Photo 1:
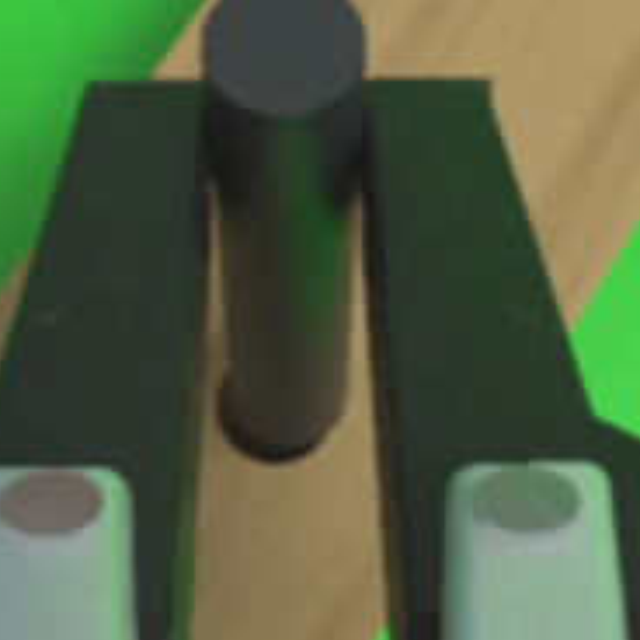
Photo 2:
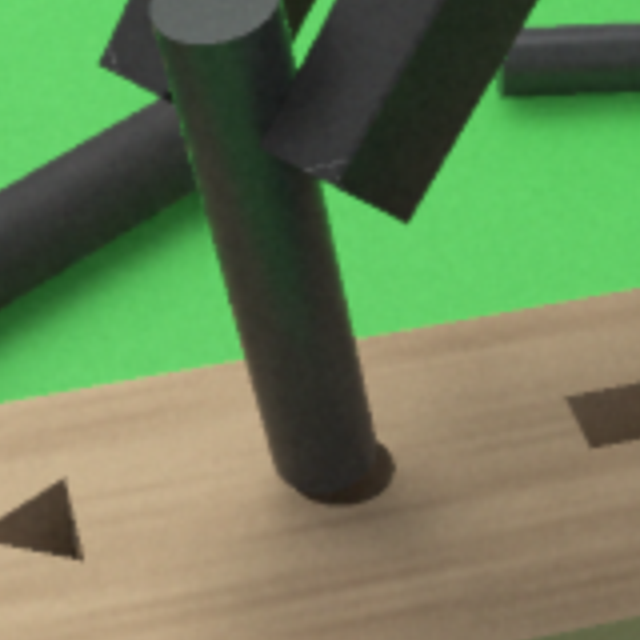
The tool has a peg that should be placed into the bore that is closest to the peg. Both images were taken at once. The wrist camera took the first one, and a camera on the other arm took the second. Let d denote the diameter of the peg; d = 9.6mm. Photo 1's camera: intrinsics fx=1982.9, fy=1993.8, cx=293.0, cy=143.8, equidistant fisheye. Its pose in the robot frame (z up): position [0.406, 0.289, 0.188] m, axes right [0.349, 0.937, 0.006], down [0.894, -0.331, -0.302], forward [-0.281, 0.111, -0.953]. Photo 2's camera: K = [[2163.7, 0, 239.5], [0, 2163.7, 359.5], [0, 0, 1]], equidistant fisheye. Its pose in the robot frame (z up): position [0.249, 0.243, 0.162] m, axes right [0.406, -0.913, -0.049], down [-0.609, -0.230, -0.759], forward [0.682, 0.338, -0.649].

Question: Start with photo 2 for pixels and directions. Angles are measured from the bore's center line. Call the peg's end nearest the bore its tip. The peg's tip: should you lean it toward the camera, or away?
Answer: toward
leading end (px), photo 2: (324, 450)
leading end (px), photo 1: (289, 391)
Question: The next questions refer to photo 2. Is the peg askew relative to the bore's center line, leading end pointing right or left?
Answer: right
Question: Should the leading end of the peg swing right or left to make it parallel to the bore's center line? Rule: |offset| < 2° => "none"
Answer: left
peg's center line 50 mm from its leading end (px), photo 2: (222, 29)
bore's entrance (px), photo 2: (341, 468)
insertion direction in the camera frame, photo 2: [0.05, 0.76, 0.65]
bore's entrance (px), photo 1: (275, 406)
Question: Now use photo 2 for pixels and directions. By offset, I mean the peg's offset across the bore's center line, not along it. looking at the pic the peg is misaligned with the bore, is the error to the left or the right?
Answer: to the left
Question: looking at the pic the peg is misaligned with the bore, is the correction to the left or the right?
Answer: to the right
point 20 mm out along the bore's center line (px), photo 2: (336, 295)
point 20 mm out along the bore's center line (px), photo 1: (274, 357)
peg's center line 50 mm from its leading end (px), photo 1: (283, 68)
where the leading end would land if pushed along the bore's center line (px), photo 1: (289, 395)
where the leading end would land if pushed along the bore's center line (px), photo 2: (325, 467)
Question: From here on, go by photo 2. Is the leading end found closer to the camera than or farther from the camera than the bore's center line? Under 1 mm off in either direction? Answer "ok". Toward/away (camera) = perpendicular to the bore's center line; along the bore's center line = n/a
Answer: ok
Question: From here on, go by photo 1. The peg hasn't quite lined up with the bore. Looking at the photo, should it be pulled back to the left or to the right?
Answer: It should be pulled back to the left.
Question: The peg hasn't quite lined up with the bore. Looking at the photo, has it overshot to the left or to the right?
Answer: It has overshot to the right.
